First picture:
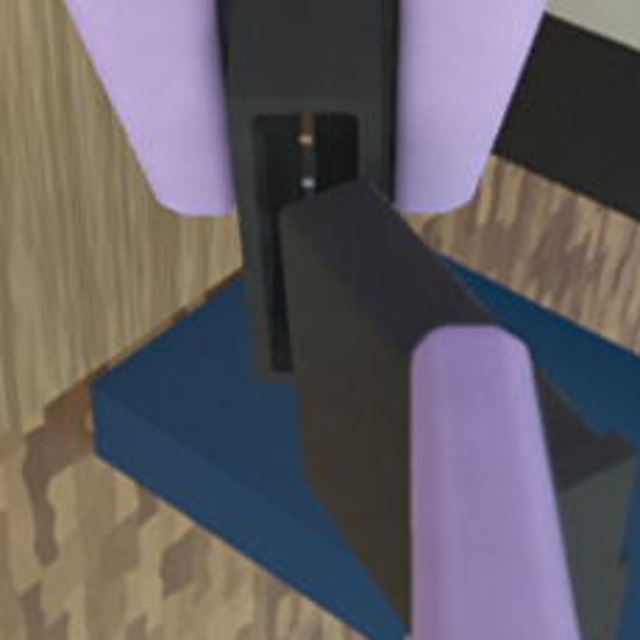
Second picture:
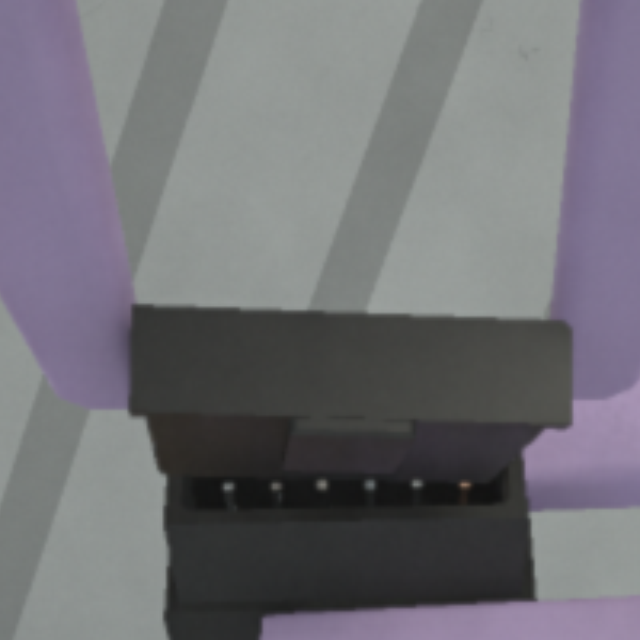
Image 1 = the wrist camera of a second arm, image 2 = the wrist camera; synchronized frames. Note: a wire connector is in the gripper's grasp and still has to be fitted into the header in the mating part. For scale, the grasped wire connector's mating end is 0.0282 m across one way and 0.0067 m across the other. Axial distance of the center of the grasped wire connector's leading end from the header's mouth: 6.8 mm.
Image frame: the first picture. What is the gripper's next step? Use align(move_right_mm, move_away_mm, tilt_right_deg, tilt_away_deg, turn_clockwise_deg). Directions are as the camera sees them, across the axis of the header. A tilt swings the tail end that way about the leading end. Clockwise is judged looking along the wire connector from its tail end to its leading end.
align(-1.6, -1.3, -28, 8, 0)
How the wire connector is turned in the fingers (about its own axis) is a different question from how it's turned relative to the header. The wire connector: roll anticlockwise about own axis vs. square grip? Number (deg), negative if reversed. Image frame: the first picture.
-1.6
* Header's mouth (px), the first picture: [310, 257]
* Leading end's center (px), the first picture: [332, 340]
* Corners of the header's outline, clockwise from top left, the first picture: [248, 113], [359, 112], [360, 372], [271, 372]
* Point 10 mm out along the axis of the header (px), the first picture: [308, 365]
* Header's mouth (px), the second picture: [345, 474]
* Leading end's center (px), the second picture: [327, 440]
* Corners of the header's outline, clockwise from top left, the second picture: [184, 445], [506, 439], [511, 504], [180, 510]
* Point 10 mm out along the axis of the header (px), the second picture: [341, 400]
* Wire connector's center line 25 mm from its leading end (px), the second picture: [350, 375]
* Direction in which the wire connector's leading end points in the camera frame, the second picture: [-0.12, 0.10, 0.99]
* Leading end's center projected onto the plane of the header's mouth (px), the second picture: [330, 489]
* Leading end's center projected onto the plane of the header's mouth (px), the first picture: [332, 268]
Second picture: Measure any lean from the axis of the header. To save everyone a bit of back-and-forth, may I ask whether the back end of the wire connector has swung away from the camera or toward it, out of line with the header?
Toward
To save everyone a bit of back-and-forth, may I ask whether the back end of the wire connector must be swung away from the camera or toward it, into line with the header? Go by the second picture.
Away
